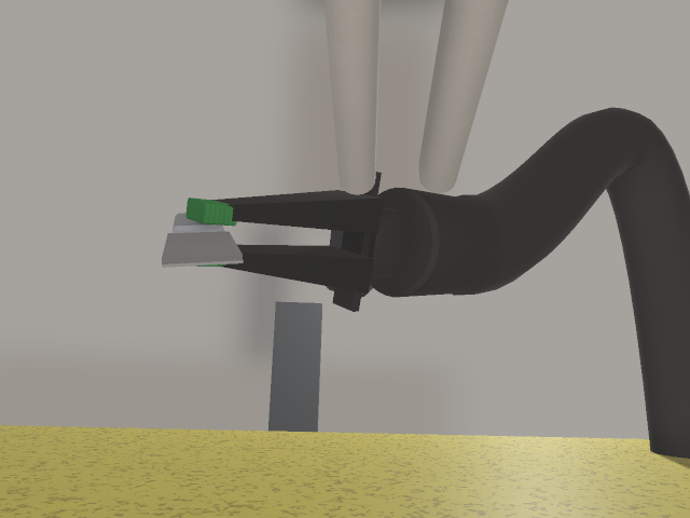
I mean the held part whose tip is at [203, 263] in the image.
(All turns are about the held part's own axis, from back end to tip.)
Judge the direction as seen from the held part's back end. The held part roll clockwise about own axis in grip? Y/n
Yes

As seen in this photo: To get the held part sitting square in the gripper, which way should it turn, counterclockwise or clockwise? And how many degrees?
9° clockwise

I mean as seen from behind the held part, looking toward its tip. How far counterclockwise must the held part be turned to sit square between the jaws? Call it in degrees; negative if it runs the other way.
+9
